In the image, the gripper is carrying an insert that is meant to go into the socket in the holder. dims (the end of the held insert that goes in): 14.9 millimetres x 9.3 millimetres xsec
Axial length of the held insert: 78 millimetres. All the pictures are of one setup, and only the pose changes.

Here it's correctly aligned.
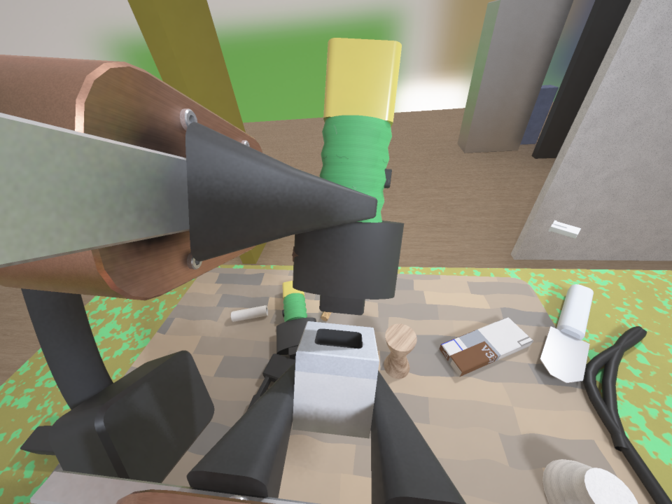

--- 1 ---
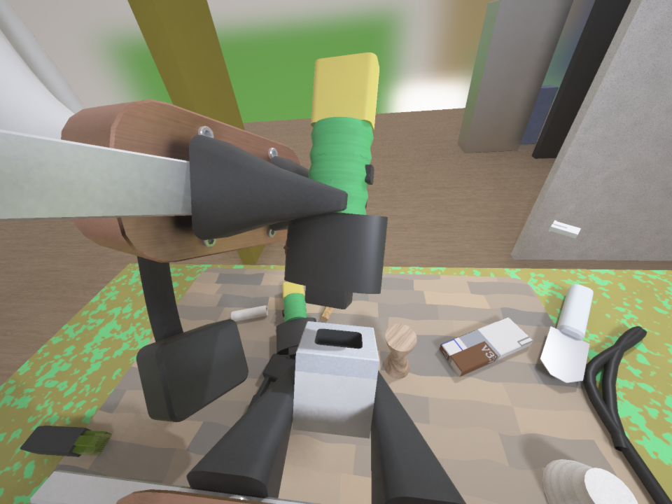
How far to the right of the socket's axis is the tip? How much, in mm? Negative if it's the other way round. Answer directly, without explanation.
-4.6
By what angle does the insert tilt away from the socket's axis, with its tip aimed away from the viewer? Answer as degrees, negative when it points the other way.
-7
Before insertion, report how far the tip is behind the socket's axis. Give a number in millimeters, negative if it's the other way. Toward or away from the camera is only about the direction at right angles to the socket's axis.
0.5
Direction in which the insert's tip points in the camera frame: [-0.08, 0.99, 0.08]
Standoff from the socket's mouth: 12.7 mm
